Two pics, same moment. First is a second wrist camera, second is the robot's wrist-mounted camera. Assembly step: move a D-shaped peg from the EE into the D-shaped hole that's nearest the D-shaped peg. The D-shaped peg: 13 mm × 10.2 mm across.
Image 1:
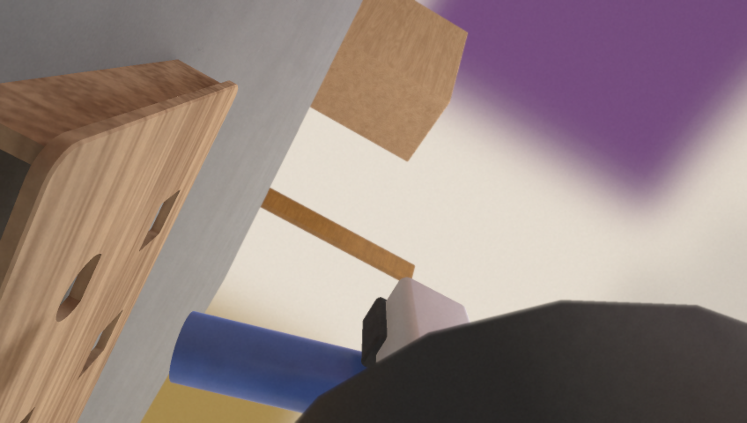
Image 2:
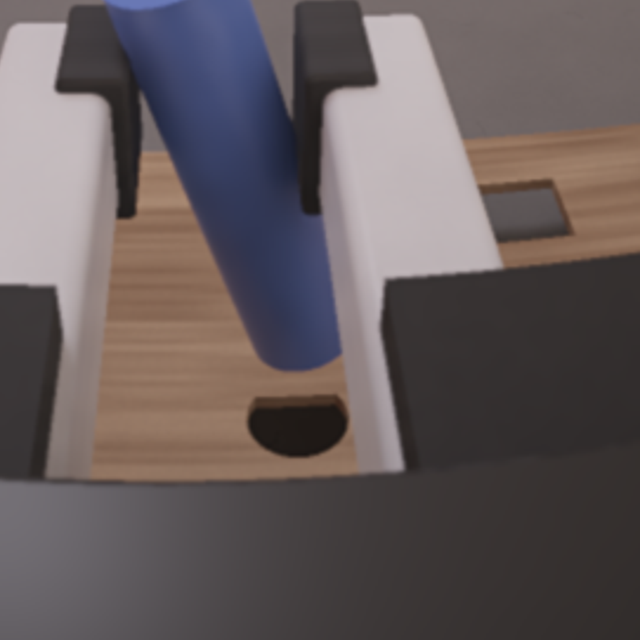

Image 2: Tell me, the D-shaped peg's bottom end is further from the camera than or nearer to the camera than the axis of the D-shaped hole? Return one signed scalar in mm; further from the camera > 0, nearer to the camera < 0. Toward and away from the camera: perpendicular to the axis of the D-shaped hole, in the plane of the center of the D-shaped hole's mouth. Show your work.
Image 2: tip at [304, 329], D-shaped hole at [297, 418]
Image 1: tip at [183, 346], D-shaped hole at [80, 287]
Let g be the gap along the axis, d the offset away from image 2's camera, and s the offset to the right in image 2
s ≈ 0.3 mm
In image 2 it looks 10.9 mm out along the axis: 0.6 g + 0.8 d = 10.9
In image 1 it looks 20.2 mm out along the axis: 0.98 g + 0.19 d + 0.1 s = 20.2
Solving: g = 21.0 mm, d = -2.1 mm
So: -2.1
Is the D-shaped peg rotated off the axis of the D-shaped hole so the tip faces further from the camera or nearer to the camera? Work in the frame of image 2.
further
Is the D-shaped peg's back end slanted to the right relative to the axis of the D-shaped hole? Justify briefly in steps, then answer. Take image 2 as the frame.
Tip at [304, 329]
30 mm back along its center line: [235, 152]
If it were straight, that would be at [312, 137]
The difference has a component of 76.7 px to the left
At about 9.75 px/mm, that's 76.7 / 9.75 = 7.9 mm
Its back end leans asin(7.9 / 30) = 15° that way, so its tip points to the right
So: no
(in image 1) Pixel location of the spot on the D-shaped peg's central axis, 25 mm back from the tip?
[317, 378]
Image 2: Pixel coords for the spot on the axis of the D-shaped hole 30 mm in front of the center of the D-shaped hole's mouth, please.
[305, 265]
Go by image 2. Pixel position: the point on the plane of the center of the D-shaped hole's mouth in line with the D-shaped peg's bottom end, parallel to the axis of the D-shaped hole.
[299, 432]
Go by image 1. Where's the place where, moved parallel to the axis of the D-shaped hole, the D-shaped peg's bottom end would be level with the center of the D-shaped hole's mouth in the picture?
[73, 293]
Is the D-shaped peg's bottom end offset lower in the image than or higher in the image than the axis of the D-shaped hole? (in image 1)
lower
